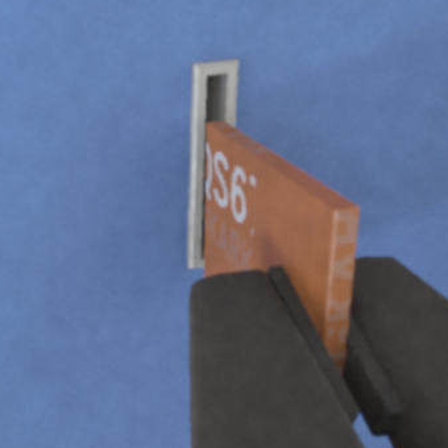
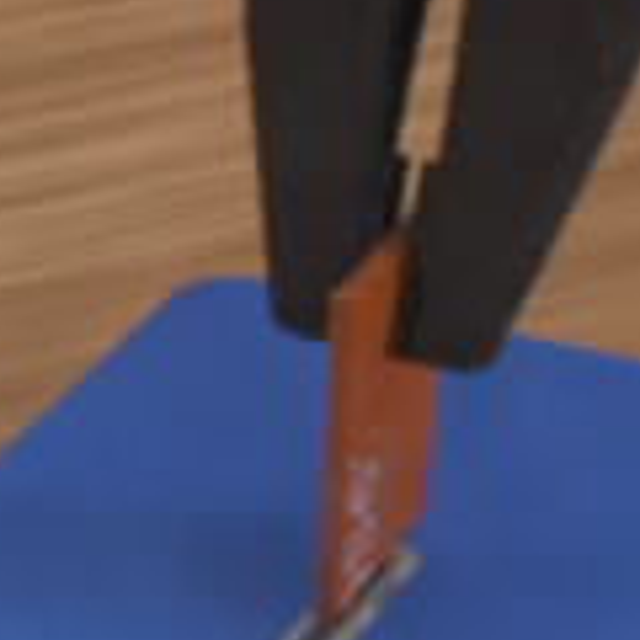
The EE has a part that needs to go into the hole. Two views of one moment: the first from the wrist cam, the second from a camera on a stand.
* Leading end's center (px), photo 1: (212, 214)
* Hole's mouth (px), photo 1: (213, 171)
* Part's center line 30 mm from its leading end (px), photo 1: (325, 325)
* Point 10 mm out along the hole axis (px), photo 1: (244, 197)
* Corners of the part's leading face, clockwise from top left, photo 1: (205, 122), (223, 120), (218, 297), (203, 299)
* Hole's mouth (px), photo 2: (341, 605)
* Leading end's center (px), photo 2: (370, 562)
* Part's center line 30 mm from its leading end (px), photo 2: (389, 265)
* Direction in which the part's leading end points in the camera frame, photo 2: [-0.07, 0.83, 0.56]
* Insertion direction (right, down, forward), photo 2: [-0.06, 0.84, 0.54]
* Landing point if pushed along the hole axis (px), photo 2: (368, 584)
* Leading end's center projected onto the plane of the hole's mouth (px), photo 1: (206, 207)
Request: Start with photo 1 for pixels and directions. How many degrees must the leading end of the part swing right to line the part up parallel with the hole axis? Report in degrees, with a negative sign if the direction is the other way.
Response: -1
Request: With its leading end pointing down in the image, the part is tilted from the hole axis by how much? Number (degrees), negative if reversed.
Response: 1
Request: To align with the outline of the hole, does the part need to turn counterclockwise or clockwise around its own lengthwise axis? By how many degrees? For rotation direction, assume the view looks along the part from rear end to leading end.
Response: Clockwise, 1°
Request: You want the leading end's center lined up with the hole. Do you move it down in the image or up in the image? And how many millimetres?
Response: Up, 5.0 mm
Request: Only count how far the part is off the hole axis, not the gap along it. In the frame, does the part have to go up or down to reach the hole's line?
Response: It has to go up in the frame.
